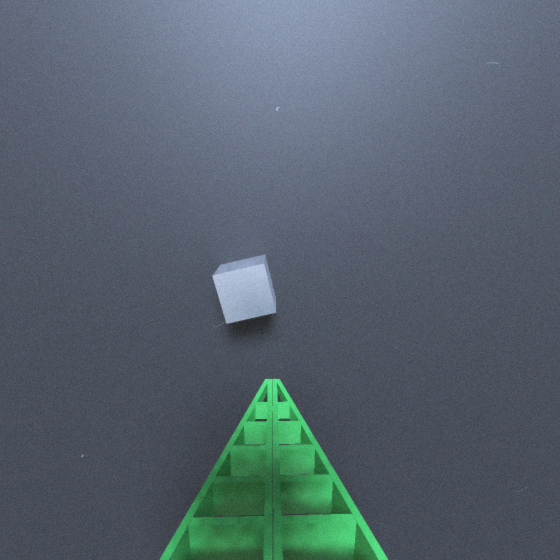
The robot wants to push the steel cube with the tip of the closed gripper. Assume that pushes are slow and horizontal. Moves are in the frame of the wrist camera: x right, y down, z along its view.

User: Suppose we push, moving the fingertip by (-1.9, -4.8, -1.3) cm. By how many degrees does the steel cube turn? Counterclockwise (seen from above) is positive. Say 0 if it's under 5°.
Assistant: -27
